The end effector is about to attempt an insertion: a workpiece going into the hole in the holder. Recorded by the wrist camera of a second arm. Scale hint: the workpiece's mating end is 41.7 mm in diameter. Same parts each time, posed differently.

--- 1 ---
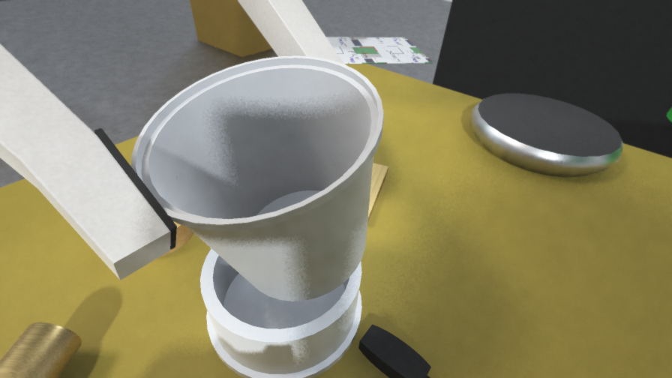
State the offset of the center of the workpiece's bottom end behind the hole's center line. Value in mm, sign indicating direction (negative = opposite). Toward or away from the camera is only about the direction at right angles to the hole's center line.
5
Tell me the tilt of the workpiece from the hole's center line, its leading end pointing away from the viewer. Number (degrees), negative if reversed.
9
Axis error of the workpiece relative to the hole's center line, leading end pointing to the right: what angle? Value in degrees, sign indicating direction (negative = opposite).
11
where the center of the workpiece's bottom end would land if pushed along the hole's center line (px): x=302, y=251
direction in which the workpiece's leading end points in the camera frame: [0.13, 0.64, 0.76]

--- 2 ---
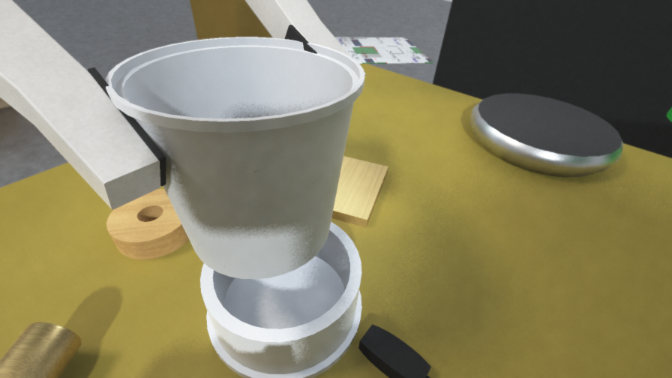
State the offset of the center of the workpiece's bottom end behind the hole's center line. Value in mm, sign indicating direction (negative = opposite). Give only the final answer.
7
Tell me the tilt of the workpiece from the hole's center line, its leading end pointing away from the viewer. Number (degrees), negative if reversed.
-2
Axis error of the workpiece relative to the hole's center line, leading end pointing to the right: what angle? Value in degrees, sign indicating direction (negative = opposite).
0
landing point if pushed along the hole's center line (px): x=266, y=250
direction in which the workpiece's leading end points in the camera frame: [-0.05, 0.79, 0.61]

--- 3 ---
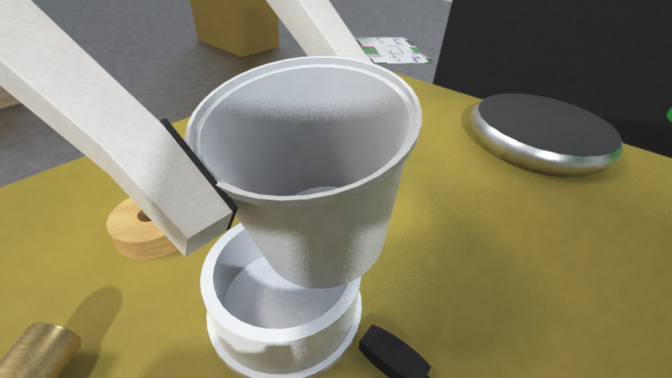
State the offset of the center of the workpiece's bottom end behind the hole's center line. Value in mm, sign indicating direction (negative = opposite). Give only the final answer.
9
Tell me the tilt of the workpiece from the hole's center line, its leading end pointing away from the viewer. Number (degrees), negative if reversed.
8
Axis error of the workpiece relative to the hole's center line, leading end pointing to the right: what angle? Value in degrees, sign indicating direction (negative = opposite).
8
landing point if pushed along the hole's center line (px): x=323, y=241
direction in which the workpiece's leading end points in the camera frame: [0.07, 0.67, 0.74]
